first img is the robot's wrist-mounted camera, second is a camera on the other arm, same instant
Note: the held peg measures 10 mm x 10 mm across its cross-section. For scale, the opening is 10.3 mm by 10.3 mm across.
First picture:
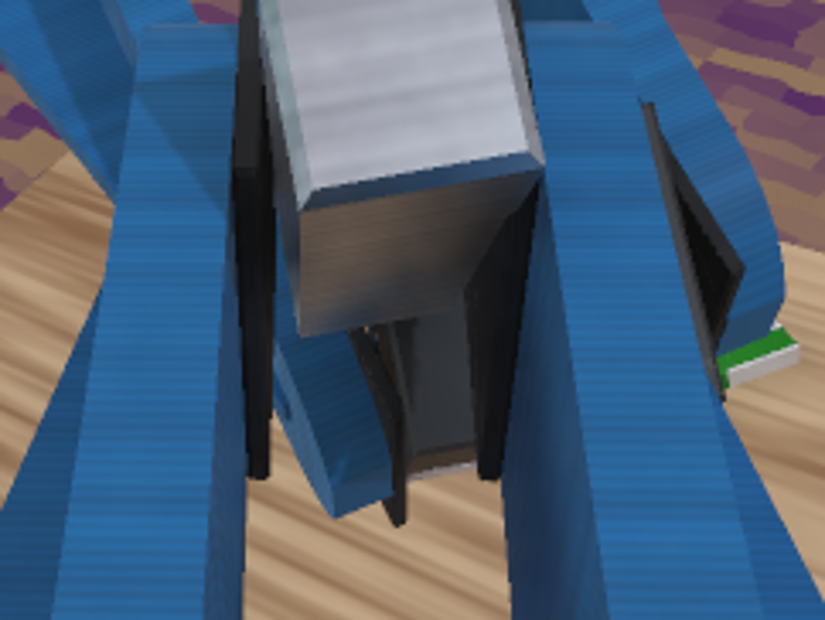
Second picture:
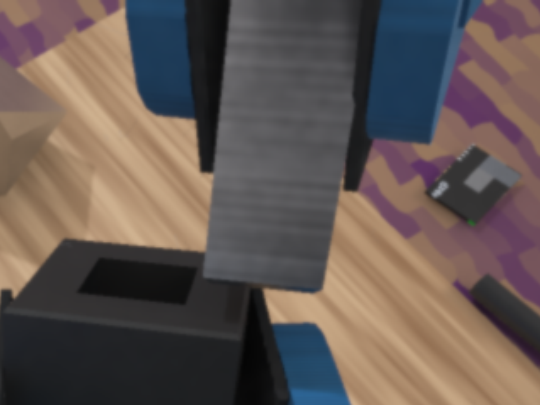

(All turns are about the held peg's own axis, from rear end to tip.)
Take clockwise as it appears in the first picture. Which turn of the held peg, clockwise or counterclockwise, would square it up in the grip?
Clockwise
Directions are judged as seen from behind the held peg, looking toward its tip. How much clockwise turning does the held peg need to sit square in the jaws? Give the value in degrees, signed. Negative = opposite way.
11
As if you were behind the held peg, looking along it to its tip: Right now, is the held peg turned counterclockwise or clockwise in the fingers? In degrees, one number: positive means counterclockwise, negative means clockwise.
11
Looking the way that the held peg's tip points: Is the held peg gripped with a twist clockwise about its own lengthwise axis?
No
